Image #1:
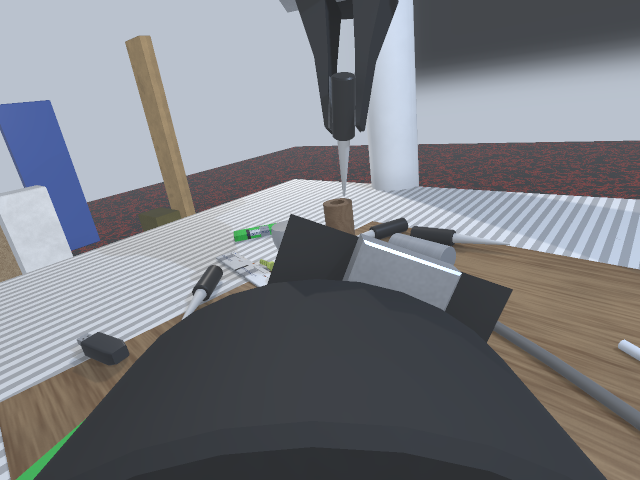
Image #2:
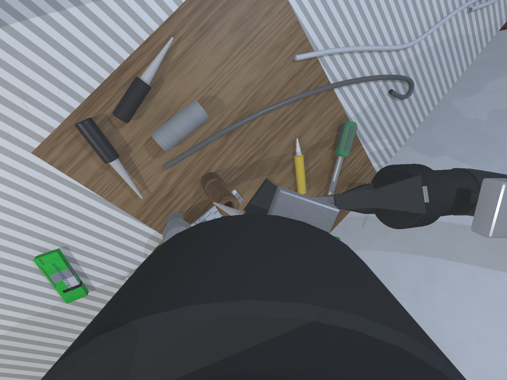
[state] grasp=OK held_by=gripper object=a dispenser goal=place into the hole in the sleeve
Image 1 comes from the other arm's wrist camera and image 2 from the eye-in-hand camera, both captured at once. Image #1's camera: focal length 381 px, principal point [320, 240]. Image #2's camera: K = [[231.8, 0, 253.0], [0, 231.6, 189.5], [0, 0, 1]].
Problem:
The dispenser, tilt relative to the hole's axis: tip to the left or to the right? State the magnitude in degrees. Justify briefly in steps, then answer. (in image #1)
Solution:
Tip at [344, 195]
50 mm back along its center line: [343, 135]
If it were straight, that would be at [337, 129]
The difference has a component of 5.7 px to the right
At about 1.4 px/mm, that's 5.7 / 1.4 = 4.1 mm
Its tail end leans asin(4.1 / 50) = 5° that way, so its tip points to the left
So: left, 5 degrees
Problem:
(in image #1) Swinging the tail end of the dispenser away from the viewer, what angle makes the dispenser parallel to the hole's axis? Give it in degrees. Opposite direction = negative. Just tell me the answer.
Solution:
+18
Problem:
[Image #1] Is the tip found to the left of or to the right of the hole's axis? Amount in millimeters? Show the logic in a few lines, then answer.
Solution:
Tip at [344, 195], hole at [337, 202]
Gap along the axis ≈ 0.4 mm
Pushed straight in, it lands at [344, 196]
Its miss has a component of 7.4 px to the right
Scale that way ≈ 1.31 px/mm
Offset = 7.4 / 1.31 = 5.6 mm
So: right, 5.6 mm
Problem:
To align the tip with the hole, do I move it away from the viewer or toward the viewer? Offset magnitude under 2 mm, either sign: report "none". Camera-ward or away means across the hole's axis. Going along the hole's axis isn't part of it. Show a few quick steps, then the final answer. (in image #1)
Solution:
Image #1: tip at [344, 195], hole at [337, 202]
Image #2: tip at [214, 202], hole at [229, 206]
Let g be the gap along the axis, d the offset away from image #1's camera, and s the offset to the right in image #1
s ≈ 5.6 mm
In image #1 it looks 4.4 mm out along the axis: 0.96 g + 0.27 d = 4.4
In image #2 it looks -9.0 mm across the axis (right is positive): -0.83 d + 0.56 s = -9.0
Solving: g = 0.5 mm, d = 14.6 mm
So: toward
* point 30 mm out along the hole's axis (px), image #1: [332, 162]
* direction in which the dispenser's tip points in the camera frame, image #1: [0.04, 0.78, 0.63]
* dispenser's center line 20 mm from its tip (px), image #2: [226, 209]
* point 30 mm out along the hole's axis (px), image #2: [239, 221]
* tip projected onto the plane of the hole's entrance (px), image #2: [213, 202]
